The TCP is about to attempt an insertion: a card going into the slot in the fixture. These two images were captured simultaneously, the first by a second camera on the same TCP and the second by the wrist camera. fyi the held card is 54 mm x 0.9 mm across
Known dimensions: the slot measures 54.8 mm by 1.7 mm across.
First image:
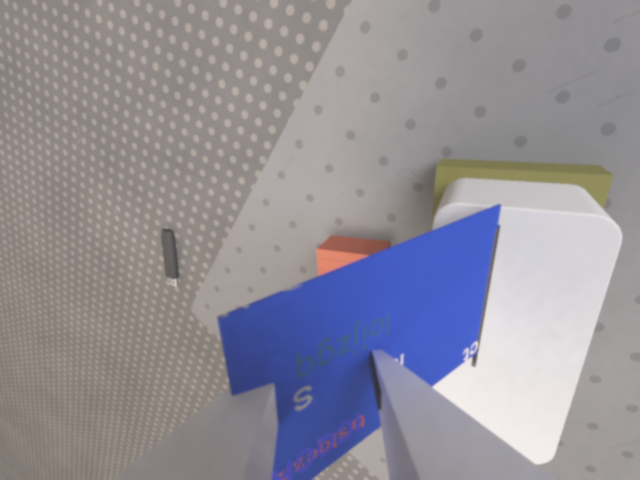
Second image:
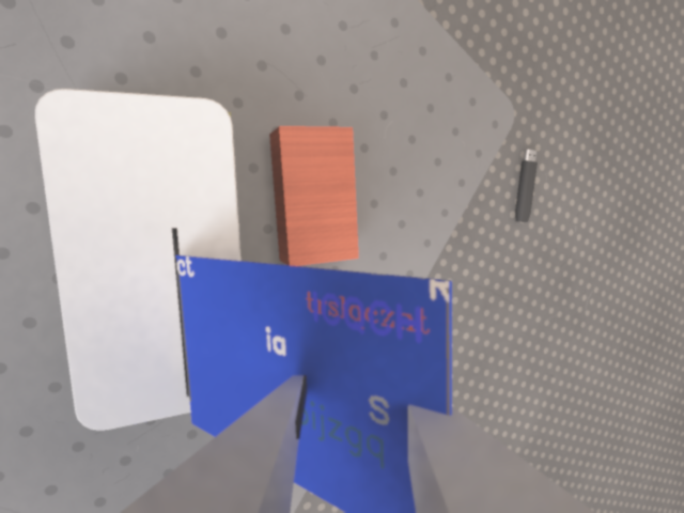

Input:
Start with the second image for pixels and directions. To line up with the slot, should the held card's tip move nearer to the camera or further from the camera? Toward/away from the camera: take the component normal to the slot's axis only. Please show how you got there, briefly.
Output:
The second image: leading end at (185, 341), slot at (182, 314)
The first image: leading end at (487, 284), slot at (484, 301)
Let g be the gap along the axis, d the offset away from the second image's camera, and s the offset to the right in the second image
s ≈ 0.9 mm
In the second image it looks 8.2 mm out along the axis: 0.26 g + 0.96 d - 0.01 s = 8.2
In the first image it looks -5.5 mm out along the axis: 0.5 g - 0.85 d - 0.17 s = -5.5
Solving: g = 2.6 mm, d = 7.8 mm
=> Nearer
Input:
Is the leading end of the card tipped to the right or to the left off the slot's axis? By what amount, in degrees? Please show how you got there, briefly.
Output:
Leading end at (185, 341)
50 mm back along its center line: (301, 381)
If it were straight, that would be at (185, 427)
The difference has a component of 120.3 px to the right
At about 4.86 px/mm, that's 120.3 / 4.86 = 24.8 mm
Its back end leans asin(24.8 / 50) = 30° that way, so its leading end points to the left
=> 30° left
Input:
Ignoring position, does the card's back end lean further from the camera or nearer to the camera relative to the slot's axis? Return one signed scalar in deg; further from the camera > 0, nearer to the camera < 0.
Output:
-4
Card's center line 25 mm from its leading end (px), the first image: (438, 314)
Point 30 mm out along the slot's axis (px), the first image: (483, 359)
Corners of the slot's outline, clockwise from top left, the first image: (494, 226), (500, 226), (476, 366), (471, 364)
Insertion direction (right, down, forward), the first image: [0.40, -0.36, 0.84]
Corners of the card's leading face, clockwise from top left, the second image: (175, 260), (178, 259), (193, 418), (191, 419)
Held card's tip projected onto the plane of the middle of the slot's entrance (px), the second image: (185, 338)
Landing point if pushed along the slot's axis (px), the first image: (487, 281)
